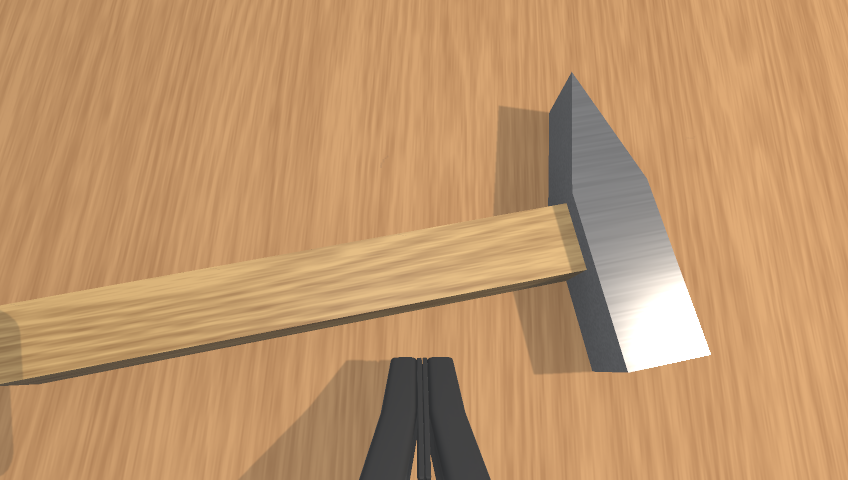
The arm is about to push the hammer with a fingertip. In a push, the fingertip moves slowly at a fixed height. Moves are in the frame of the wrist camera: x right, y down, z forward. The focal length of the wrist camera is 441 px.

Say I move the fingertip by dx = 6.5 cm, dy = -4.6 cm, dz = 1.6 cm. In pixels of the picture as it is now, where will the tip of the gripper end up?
[621, 218]

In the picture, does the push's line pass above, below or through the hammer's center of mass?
Through it

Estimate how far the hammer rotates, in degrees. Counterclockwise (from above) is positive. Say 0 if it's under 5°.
0

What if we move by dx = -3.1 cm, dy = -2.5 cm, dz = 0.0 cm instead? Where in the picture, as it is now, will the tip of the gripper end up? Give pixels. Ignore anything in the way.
[314, 289]
